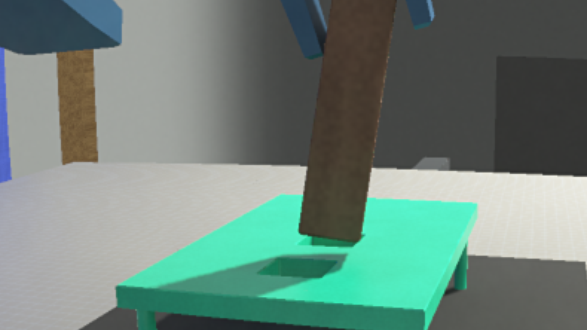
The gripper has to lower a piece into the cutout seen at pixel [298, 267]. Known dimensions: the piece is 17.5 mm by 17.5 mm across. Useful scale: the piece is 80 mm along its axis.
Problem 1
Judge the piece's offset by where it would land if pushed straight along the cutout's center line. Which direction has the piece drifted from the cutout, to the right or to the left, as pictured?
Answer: It has drifted to the right.
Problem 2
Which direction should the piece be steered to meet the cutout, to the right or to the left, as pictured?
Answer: It should be steered to the left.
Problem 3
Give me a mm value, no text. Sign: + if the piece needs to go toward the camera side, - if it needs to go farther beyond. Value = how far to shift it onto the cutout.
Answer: 10
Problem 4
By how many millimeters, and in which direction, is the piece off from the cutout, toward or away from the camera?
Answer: 10 mm away from the camera
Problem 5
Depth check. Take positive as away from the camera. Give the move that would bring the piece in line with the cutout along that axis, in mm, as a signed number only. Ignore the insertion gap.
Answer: -10
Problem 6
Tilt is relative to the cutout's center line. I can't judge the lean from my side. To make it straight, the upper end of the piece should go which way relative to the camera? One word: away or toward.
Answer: toward
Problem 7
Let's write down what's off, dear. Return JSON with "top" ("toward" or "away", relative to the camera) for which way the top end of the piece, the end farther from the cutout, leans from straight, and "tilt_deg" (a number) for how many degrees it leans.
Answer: {"top": "away", "tilt_deg": 5}
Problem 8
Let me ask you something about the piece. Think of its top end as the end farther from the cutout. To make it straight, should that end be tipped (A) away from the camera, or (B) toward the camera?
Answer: B
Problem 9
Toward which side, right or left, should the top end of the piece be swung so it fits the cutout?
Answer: left
